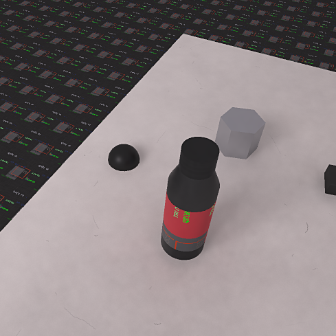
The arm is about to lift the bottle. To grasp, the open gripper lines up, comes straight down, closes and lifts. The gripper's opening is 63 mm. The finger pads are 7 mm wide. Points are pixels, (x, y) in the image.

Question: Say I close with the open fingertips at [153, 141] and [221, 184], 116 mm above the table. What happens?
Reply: It slips out as the fingers close.
